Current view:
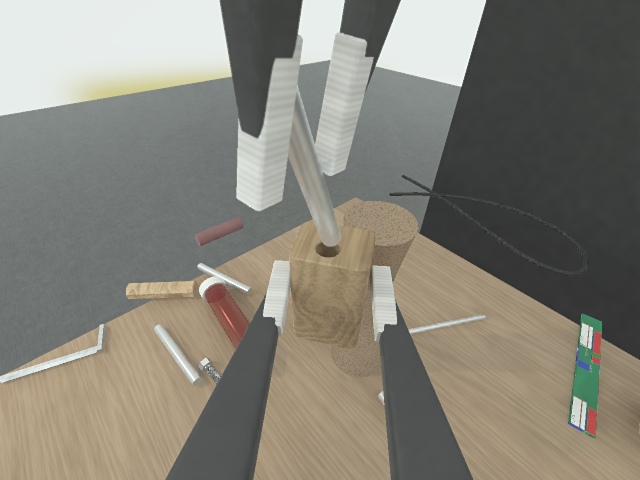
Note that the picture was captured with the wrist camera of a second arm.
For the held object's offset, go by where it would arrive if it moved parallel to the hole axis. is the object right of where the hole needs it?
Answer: yes
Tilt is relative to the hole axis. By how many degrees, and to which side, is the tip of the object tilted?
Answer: 12° to the right
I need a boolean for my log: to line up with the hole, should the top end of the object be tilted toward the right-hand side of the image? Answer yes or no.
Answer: yes
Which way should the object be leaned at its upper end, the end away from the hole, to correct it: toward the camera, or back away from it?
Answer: Back away from it
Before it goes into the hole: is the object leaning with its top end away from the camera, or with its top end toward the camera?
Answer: toward
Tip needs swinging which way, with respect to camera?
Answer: Toward the camera.
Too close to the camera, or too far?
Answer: Too close.
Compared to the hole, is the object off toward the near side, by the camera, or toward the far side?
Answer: Toward the near side, 4.5 mm.
